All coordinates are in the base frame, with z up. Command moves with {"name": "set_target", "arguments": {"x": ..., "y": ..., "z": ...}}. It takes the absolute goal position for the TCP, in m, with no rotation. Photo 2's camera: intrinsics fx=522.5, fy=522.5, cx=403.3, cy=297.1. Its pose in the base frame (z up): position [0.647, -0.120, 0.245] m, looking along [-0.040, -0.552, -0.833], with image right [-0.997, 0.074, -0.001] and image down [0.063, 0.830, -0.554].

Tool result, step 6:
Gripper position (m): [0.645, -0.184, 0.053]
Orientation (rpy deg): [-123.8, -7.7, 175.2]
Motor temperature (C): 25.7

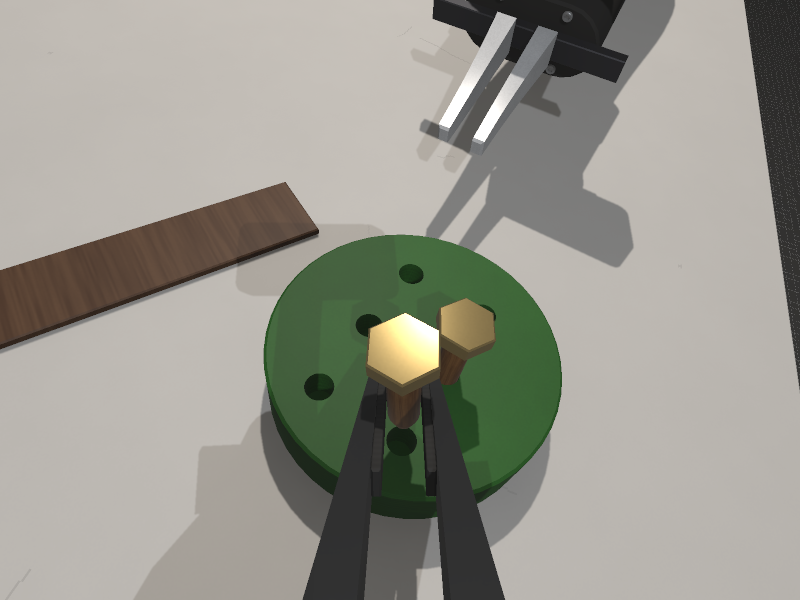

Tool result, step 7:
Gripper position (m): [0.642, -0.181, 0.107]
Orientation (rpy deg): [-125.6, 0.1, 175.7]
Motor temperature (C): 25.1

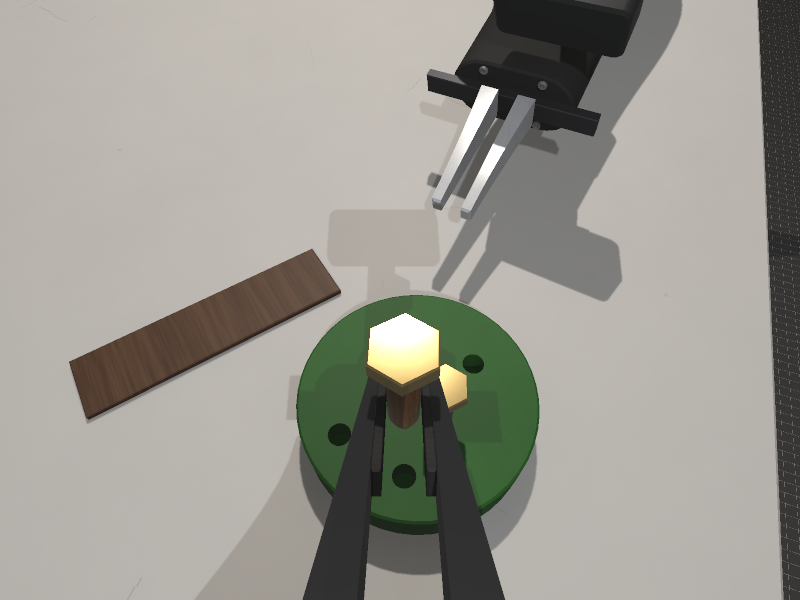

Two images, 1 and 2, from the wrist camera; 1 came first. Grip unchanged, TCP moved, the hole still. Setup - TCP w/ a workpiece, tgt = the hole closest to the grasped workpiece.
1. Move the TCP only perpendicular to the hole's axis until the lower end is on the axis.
{"name": "set_target", "arguments": {"x": 0.642, "y": -0.181, "z": 0.107}}
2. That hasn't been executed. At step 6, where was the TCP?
[0.645, -0.184, 0.053]
